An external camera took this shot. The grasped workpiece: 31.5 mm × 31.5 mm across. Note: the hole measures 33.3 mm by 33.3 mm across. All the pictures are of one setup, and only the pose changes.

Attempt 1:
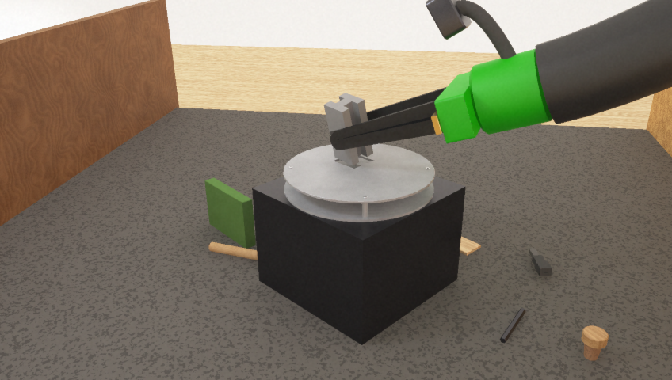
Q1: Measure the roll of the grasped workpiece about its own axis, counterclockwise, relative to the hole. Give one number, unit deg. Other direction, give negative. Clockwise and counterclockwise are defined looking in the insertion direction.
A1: -6
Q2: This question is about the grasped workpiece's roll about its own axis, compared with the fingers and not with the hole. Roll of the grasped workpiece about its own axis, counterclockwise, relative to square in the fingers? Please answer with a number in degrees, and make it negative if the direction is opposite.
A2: -30
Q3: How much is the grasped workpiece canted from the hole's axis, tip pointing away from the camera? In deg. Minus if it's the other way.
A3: +11
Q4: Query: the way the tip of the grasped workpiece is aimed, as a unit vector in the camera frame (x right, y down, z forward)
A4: [0.18, 0.80, 0.57]

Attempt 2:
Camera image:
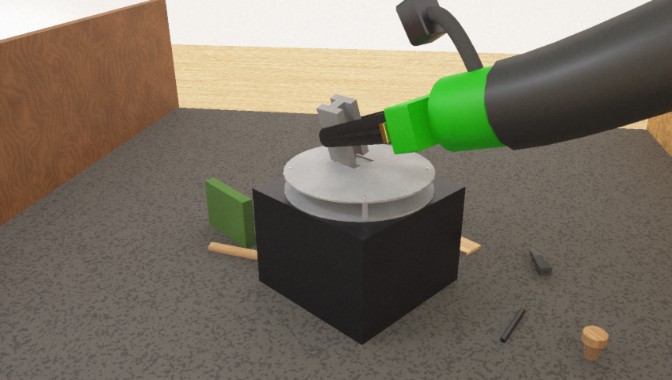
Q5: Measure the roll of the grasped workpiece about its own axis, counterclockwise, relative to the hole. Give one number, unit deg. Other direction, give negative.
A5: 0
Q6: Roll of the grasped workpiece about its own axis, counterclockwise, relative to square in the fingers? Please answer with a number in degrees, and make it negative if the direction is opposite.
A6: 0
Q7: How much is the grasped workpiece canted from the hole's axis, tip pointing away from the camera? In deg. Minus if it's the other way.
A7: +13
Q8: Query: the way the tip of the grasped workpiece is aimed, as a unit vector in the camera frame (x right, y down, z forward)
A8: [0.23, 0.78, 0.59]

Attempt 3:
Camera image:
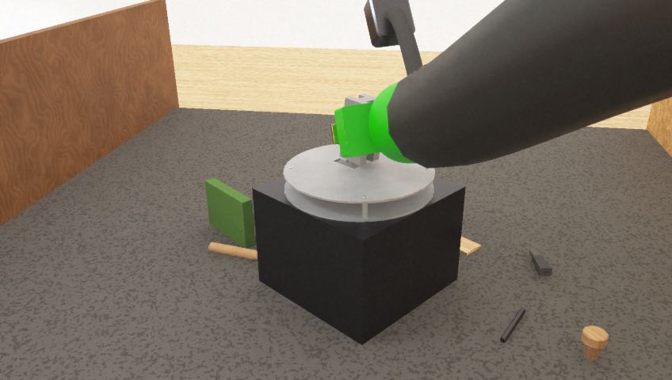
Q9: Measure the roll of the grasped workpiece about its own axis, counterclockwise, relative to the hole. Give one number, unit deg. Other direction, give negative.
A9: +1
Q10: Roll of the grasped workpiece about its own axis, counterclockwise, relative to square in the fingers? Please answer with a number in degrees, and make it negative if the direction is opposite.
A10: +30
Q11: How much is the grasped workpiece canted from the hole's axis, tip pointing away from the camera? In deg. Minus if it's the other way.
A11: 0
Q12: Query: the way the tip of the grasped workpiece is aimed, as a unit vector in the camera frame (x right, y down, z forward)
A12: [-0.09, 0.90, 0.42]

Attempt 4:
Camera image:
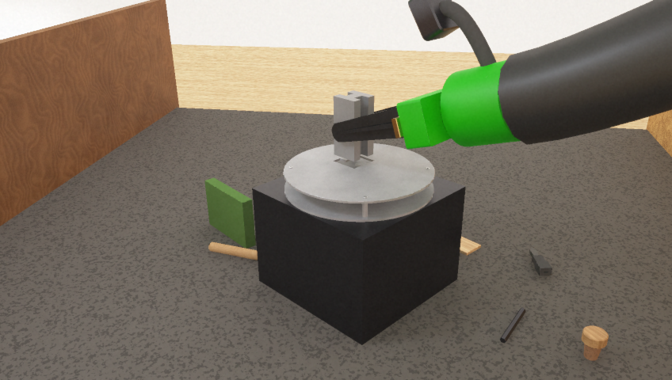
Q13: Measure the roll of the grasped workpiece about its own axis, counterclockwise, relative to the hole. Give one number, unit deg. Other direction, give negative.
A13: 0
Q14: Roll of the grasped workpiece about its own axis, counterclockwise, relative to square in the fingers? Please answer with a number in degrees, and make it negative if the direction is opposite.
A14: 0
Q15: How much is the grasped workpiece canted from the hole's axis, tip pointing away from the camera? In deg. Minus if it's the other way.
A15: 0
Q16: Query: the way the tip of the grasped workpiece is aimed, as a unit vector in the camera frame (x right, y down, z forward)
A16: [0.01, 0.91, 0.42]

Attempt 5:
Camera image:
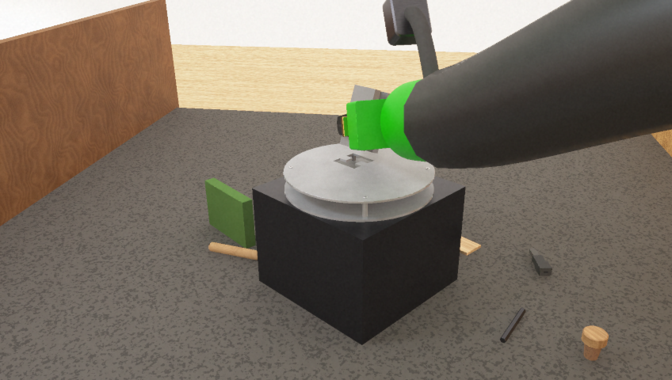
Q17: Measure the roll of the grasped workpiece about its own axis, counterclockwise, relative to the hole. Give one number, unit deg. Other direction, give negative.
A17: -2
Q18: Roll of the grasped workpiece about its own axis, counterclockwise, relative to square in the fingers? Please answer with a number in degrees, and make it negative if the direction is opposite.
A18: +29
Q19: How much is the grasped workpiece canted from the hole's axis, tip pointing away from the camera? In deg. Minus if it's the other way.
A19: -17
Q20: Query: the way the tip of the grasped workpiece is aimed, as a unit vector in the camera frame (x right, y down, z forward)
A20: [-0.25, 0.96, 0.15]

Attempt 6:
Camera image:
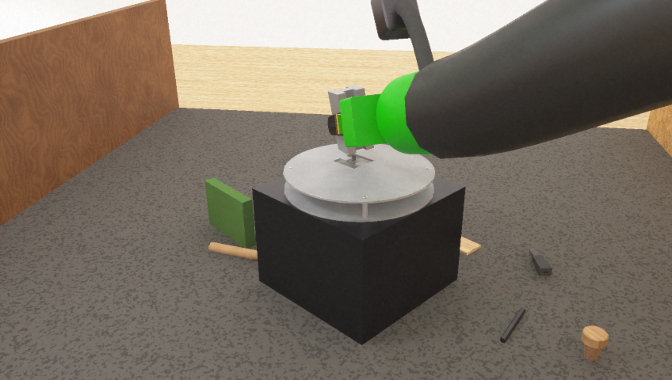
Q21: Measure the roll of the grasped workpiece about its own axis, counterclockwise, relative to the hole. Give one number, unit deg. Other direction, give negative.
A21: -24
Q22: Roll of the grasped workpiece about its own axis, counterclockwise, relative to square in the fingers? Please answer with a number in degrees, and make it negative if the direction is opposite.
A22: 0
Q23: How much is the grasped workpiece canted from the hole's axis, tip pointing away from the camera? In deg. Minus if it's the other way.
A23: -4
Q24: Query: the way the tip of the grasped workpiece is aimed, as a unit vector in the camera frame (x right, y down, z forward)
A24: [0.18, 0.92, 0.35]

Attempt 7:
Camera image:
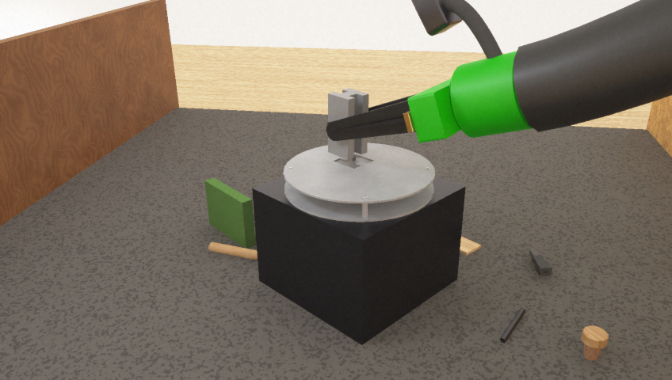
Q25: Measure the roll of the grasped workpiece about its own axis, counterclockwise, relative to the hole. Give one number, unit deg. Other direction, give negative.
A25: -1
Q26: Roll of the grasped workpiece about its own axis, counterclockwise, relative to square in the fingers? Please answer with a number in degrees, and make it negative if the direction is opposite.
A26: -10
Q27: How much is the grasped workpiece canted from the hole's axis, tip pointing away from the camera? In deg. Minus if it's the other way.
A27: +1
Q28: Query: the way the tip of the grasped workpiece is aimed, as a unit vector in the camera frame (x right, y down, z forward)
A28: [-0.01, 0.90, 0.43]

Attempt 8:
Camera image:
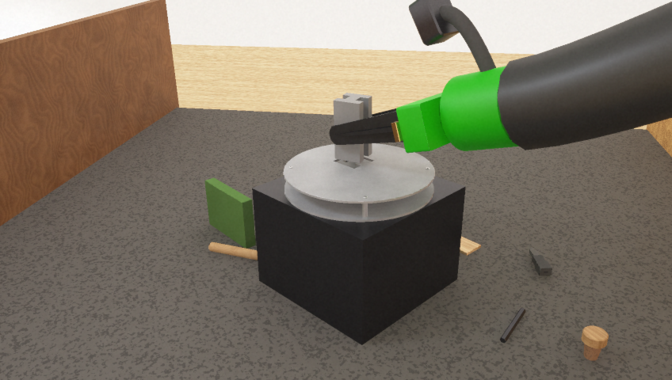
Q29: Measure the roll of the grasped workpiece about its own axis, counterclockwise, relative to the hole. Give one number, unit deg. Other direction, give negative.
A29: +17
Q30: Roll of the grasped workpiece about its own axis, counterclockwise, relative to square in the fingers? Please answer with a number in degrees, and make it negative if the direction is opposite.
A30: +17
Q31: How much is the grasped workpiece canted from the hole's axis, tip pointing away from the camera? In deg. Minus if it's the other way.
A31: +1
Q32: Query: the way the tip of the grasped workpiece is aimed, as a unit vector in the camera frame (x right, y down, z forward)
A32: [0.03, 0.90, 0.44]
